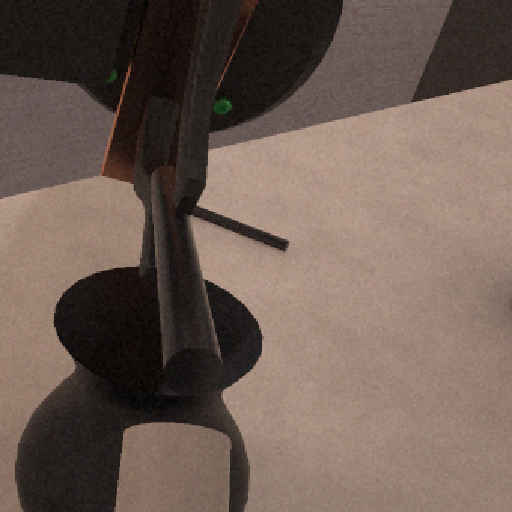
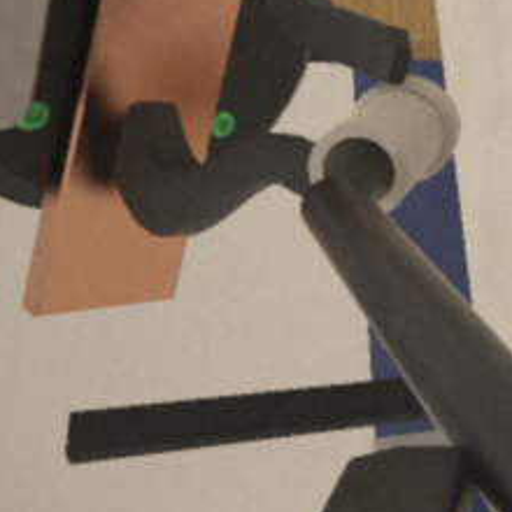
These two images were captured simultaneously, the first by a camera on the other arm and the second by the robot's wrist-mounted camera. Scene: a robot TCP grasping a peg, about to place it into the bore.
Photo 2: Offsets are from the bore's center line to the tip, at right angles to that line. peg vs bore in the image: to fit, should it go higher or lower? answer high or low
high
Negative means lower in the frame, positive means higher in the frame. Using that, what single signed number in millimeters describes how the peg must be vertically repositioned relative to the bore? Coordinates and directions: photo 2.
+1 mm
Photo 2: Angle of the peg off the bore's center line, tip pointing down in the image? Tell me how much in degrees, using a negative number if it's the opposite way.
-2.4
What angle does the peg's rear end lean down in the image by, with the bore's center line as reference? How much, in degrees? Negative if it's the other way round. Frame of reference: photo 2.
2.4
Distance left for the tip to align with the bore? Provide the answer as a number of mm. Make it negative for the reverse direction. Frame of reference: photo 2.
0
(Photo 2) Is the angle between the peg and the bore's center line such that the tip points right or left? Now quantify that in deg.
32.4 degrees left
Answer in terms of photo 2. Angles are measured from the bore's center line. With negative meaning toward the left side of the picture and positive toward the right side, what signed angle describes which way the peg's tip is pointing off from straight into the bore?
-32.4°
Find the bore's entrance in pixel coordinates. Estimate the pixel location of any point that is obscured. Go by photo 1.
(176, 438)
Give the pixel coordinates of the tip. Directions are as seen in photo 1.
(193, 372)
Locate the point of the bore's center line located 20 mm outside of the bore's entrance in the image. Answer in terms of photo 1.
(188, 281)
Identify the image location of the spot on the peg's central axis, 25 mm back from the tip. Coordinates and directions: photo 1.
(179, 276)
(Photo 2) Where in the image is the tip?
(333, 205)
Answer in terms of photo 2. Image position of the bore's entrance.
(358, 172)
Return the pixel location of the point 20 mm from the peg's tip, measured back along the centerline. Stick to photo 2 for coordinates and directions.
(389, 277)
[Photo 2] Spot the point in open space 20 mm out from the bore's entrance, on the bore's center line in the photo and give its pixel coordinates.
(291, 233)
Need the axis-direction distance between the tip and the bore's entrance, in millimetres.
8
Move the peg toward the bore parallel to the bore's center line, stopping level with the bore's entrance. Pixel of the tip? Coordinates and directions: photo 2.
(357, 183)
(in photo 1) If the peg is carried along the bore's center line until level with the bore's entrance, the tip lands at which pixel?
(189, 439)
